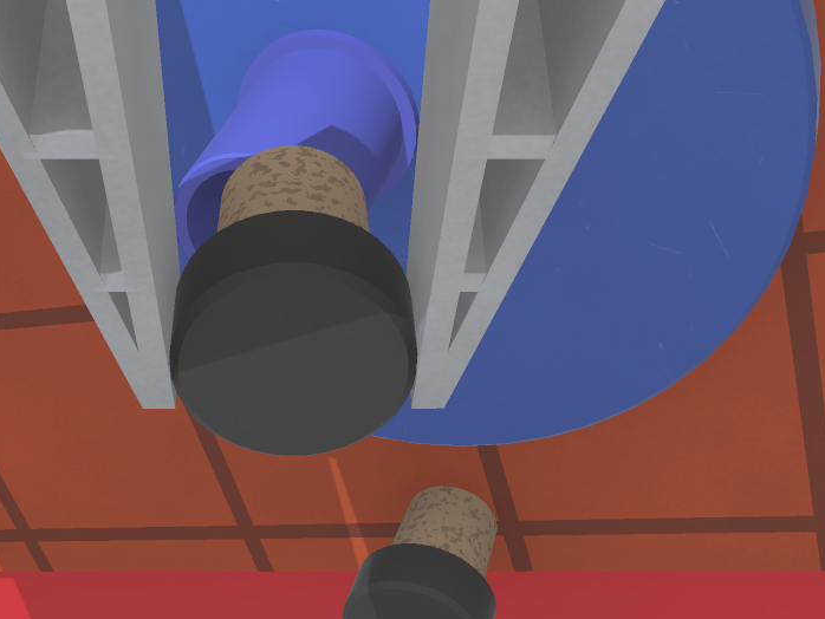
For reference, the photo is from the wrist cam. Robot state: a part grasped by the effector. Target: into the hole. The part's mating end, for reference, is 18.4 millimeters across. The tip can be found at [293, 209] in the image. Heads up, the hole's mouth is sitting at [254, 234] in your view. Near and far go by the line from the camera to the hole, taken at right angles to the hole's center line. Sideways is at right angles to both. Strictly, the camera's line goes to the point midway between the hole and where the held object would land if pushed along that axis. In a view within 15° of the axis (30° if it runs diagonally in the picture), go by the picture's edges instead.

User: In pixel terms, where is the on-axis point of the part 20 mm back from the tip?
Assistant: [293, 309]

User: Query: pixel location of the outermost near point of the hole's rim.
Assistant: [286, 183]

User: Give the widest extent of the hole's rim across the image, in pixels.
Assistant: 147

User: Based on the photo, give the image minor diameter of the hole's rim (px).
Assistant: 115

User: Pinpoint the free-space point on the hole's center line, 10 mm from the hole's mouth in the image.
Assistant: [227, 276]

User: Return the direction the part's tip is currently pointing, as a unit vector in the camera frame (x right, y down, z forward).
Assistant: [-0.01, -0.67, 0.74]

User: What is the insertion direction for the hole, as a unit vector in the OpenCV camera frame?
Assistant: [0.31, -0.63, 0.71]

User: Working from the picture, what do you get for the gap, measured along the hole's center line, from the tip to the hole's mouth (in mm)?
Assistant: 7.9

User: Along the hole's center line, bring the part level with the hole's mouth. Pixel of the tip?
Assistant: [313, 176]

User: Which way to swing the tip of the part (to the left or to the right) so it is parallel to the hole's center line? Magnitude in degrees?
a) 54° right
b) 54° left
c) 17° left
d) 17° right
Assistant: d

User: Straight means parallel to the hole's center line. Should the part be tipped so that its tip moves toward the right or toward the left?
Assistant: Its tip should move toward the right.

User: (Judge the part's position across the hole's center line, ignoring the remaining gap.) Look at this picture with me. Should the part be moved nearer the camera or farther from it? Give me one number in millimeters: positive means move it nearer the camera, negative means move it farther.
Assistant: -12.7 mm
